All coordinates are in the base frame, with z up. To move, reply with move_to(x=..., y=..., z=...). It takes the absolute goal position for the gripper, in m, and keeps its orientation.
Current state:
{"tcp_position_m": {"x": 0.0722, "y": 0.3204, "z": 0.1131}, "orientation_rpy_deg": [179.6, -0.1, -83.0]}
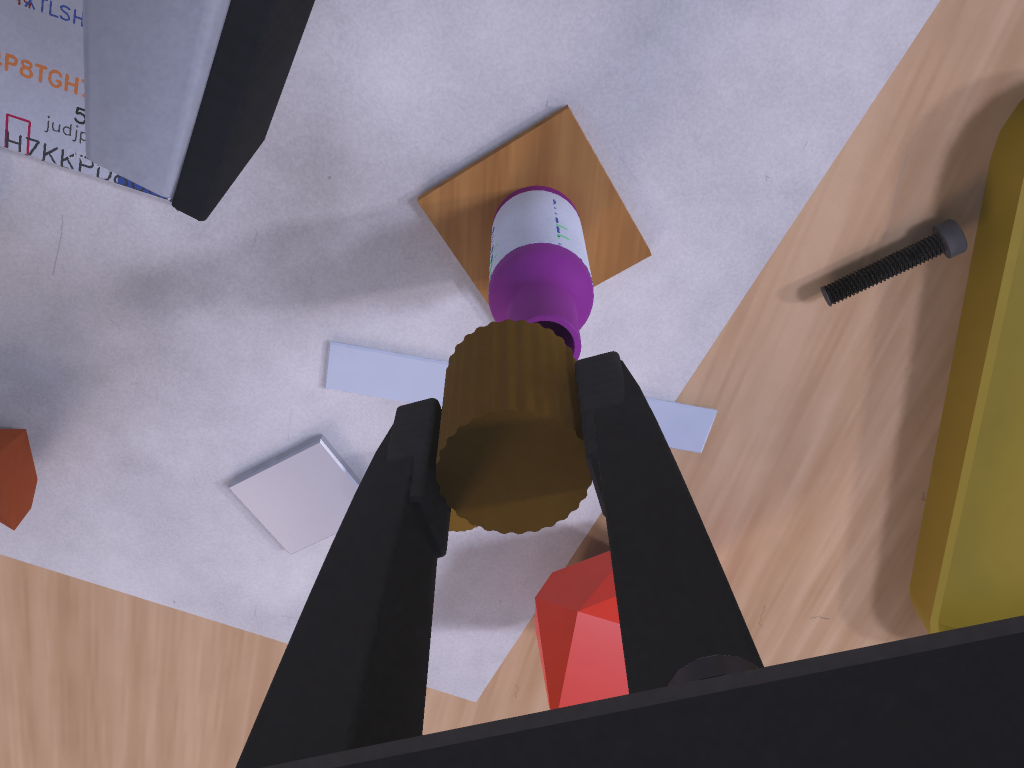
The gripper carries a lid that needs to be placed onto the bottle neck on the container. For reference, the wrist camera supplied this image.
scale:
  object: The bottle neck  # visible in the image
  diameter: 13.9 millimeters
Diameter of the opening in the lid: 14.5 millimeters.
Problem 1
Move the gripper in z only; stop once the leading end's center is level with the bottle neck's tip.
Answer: move_to(x=0.0722, y=0.3204, z=0.0745)
